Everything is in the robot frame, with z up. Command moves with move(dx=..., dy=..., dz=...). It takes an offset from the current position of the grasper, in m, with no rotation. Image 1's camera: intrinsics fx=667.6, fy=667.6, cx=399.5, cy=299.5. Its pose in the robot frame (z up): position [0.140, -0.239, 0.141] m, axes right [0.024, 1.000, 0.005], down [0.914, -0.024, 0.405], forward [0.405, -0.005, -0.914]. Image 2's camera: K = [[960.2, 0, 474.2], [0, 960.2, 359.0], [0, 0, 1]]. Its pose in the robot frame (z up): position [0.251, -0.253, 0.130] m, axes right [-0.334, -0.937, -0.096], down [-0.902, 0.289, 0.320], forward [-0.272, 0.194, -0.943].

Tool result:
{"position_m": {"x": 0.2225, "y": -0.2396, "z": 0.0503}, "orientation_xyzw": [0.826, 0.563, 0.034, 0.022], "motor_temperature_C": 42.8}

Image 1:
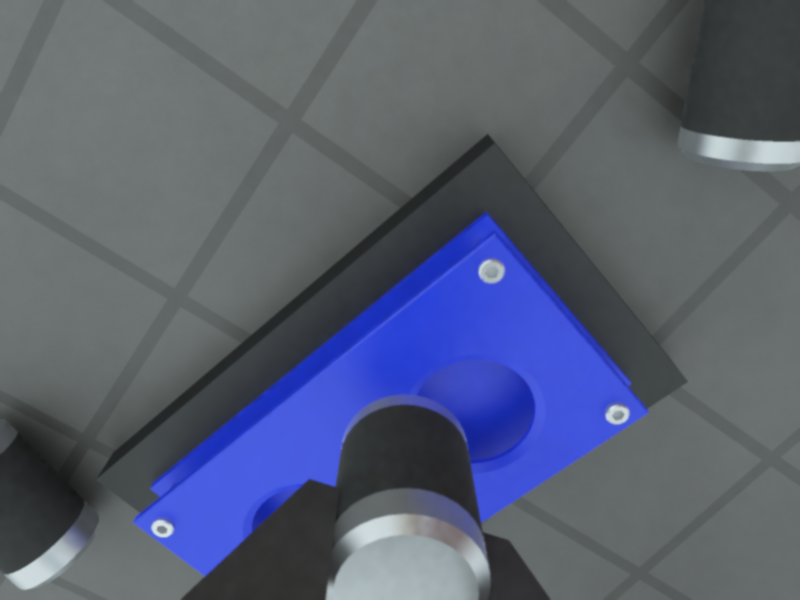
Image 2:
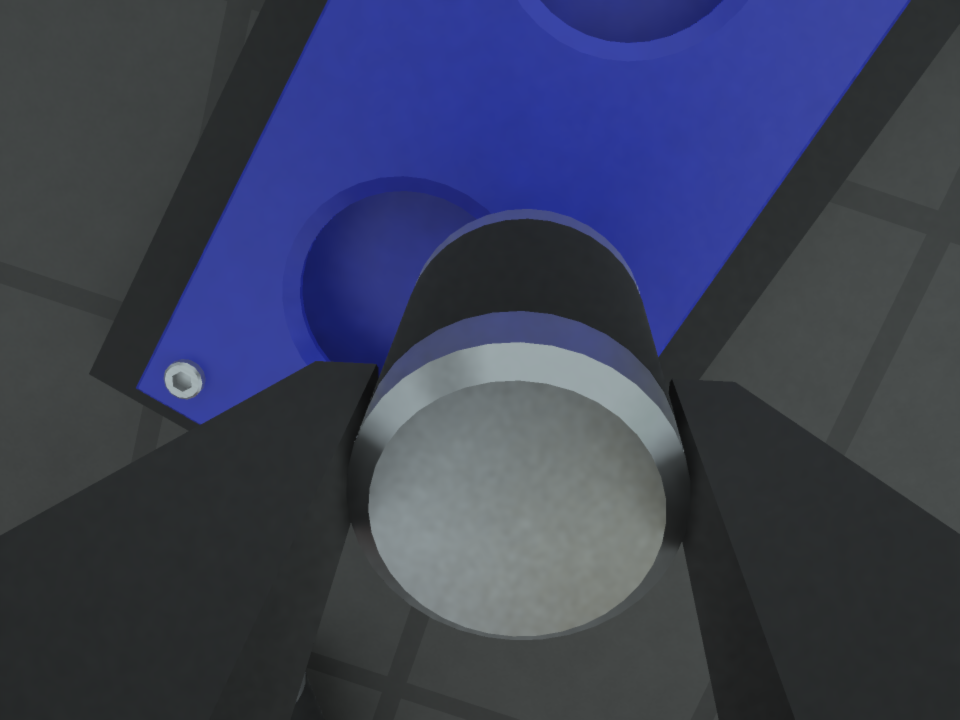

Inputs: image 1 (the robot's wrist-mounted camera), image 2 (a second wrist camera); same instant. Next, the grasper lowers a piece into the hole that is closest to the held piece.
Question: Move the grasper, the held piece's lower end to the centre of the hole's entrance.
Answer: move(dx=0.0029, dy=0.0161, dz=-0.0143)
